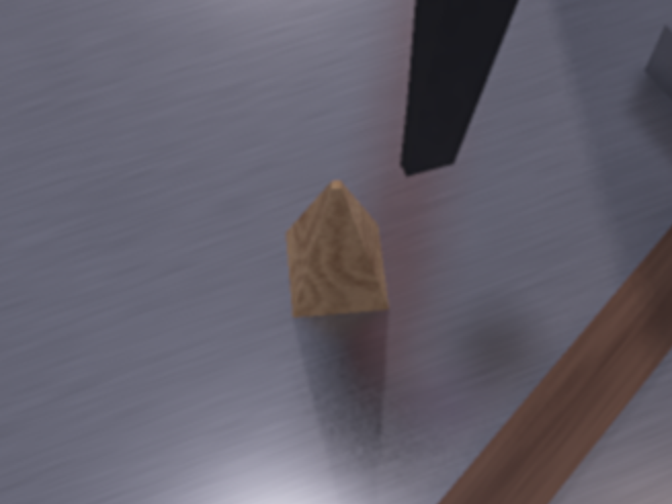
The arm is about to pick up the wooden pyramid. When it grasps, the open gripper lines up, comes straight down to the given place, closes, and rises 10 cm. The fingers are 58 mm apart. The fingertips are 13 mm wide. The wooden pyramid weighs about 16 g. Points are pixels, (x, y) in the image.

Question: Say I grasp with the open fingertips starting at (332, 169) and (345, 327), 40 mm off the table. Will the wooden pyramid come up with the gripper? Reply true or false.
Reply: true
